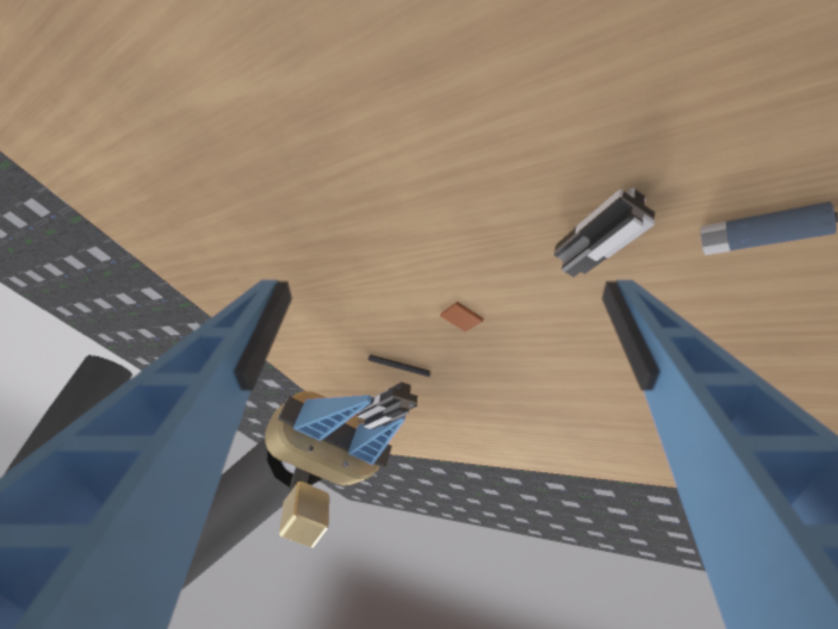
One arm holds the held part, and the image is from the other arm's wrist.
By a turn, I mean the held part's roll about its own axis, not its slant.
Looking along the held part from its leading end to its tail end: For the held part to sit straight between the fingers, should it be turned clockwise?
yes
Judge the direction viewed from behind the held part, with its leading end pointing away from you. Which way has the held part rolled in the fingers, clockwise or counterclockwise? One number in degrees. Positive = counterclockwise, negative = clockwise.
-12
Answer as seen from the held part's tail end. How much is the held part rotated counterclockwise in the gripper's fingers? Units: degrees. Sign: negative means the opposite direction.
-12
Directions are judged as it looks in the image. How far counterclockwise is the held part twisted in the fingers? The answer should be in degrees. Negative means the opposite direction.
12
